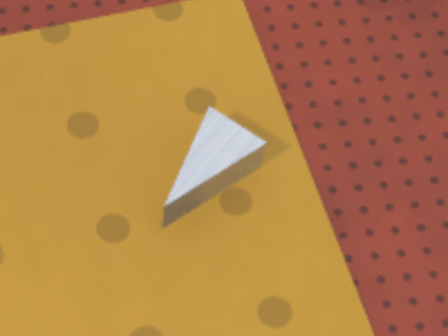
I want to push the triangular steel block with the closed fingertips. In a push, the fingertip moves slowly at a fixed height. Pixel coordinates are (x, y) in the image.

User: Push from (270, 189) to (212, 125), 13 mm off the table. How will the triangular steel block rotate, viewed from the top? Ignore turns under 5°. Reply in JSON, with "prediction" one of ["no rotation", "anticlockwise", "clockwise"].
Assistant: {"prediction": "anticlockwise"}
